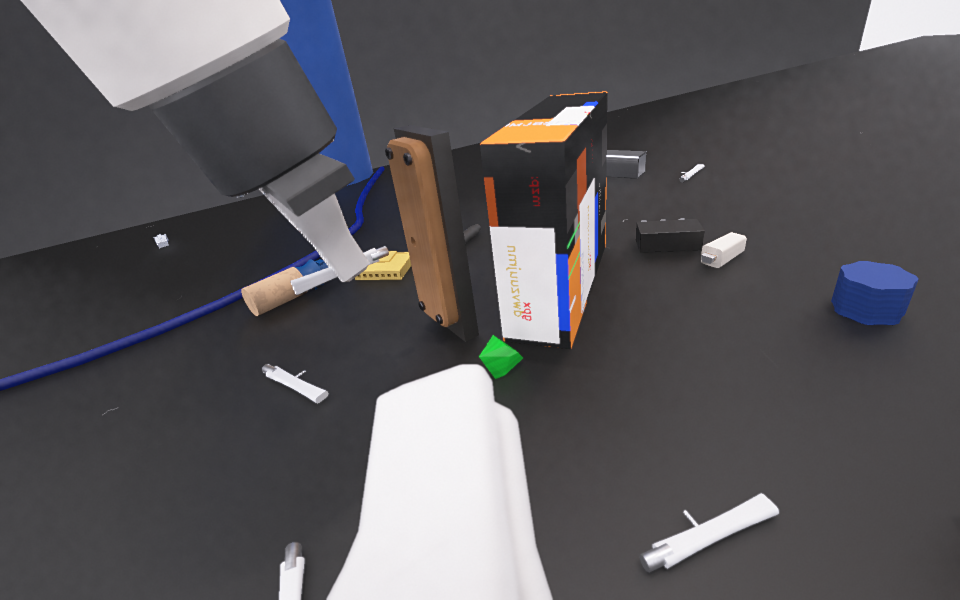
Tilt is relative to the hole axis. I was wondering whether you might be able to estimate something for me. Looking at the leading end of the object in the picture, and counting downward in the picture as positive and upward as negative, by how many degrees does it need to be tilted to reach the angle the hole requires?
+2.2°

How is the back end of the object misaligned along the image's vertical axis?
Tilted down
